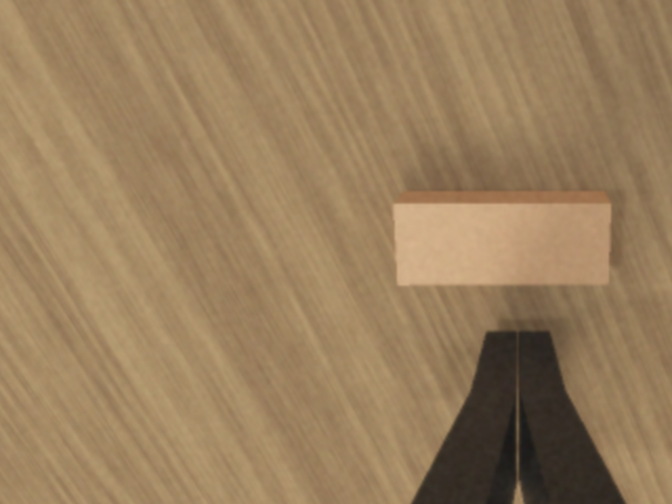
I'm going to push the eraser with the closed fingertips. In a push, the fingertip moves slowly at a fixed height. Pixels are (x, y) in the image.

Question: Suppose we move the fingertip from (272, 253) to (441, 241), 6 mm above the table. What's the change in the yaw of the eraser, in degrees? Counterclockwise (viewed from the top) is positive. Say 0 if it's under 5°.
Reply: 0
